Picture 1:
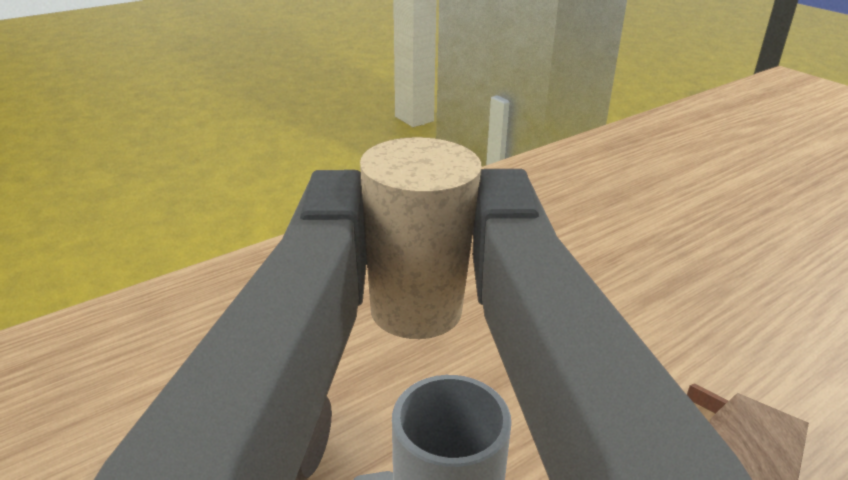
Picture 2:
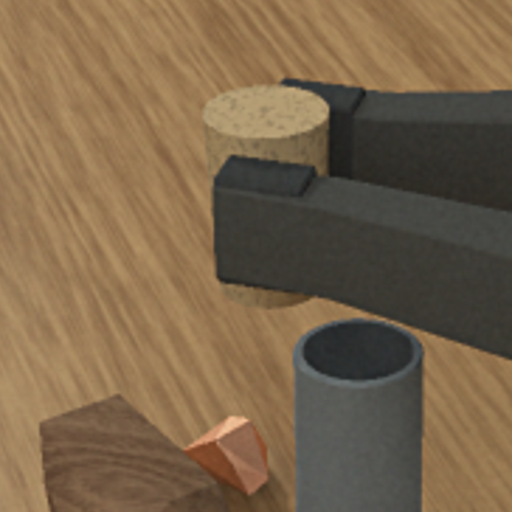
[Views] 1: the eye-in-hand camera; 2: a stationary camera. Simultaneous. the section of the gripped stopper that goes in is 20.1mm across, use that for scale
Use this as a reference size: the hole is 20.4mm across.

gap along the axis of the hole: 15.8 mm
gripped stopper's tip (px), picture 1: x=416, y=309

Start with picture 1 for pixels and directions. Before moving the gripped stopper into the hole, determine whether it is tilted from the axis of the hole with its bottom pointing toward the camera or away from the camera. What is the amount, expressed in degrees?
toward, 1 deg
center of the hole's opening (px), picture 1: x=451, y=415
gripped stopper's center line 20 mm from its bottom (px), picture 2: x=267, y=180
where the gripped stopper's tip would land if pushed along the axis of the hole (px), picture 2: x=273, y=359
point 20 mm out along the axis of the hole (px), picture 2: x=358, y=253

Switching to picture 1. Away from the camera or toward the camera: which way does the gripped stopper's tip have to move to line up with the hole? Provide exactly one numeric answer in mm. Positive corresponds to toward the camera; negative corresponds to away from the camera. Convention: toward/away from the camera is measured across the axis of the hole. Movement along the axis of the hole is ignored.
13.6

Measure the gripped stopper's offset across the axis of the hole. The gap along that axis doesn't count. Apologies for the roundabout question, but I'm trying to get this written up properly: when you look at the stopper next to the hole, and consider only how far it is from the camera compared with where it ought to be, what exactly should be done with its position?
Move it closer to the camera
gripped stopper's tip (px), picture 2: x=271, y=283

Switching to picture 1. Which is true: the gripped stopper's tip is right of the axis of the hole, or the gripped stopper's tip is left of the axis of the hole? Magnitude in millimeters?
left, 7.6 mm

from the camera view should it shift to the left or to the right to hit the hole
to the right
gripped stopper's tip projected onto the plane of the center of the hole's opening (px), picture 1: x=416, y=366
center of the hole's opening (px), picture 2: x=358, y=350
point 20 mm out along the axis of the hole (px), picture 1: x=455, y=339
